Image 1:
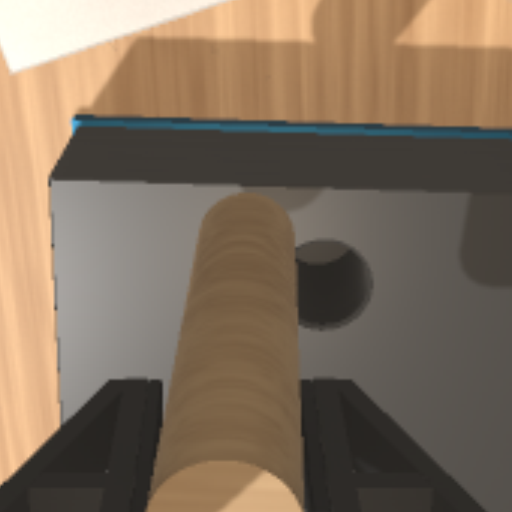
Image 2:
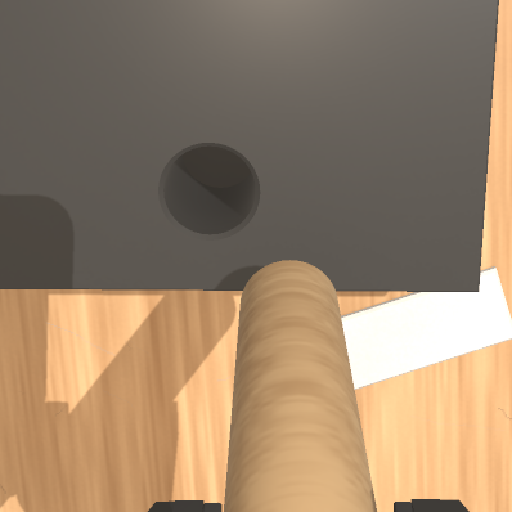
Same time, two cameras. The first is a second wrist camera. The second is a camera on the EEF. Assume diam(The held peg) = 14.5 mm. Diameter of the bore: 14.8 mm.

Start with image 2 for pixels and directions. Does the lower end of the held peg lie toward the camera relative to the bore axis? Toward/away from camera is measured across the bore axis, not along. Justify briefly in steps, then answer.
Image 2: leading end at (289, 306), bore at (209, 192)
Image 1: leading end at (246, 239), bore at (323, 285)
Let g be the gap along the axis, d the offset away from image 2's camera, and s the offset to the right in image 2
s ≈ 13.7 mm
In image 2 it looks 13.4 mm out along the axis: 0.28 g + 0.95 d - 0.17 s = 13.4
In image 1 it looks -8.0 mm out along the axis: 0.38 g - 0.9 d - 0.2 s = -8.0
Solving: g = 14.9 mm, d = 12.2 mm
Answer: No

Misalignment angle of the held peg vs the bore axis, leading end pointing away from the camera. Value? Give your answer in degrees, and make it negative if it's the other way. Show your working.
If it were straight, the held peg would be seen about 23° from end-on
It's seen about 24° from end-on
Its back end leans 24 - 23 = 1° away from the camera, so its leading end points toward the camera
Answer: -1

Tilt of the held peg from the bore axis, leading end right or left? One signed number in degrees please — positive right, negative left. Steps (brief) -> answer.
Leading end at (289, 306)
30 mm back along its center line: (295, 417)
If it were straight, that would be at (294, 412)
The difference has a component of 1.3 px right
At about 8.78 px/mm, that's 1.3 / 8.78 = 0.1 mm
Its back end leans asin(0.1 / 30) = 0° that way
Answer: 0
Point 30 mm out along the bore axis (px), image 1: (331, 364)
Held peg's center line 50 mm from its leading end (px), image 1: (235, 384)
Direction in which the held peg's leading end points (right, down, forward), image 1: [0.04, -0.44, 0.89]
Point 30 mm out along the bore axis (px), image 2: (192, 257)
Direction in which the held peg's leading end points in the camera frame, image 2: [-0.05, -0.22, 0.97]
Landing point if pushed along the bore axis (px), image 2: (287, 269)
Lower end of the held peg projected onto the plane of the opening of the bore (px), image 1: (248, 207)
